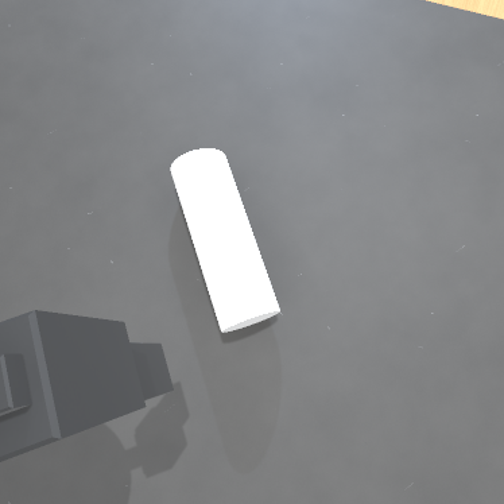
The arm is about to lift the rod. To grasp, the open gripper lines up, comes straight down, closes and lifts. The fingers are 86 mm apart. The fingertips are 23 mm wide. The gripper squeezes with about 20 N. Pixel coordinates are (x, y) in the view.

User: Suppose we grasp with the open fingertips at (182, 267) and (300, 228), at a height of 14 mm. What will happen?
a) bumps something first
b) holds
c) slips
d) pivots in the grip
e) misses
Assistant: b
